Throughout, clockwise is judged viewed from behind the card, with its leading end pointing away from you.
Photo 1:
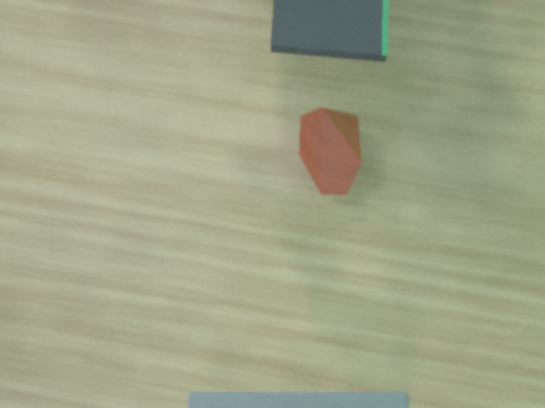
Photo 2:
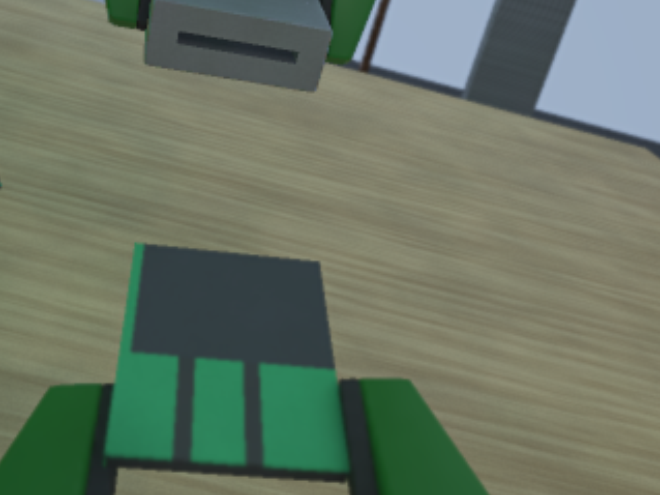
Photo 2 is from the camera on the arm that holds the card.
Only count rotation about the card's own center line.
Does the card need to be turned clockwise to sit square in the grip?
No
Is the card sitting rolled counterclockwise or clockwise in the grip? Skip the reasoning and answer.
Clockwise
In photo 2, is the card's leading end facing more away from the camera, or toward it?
Away
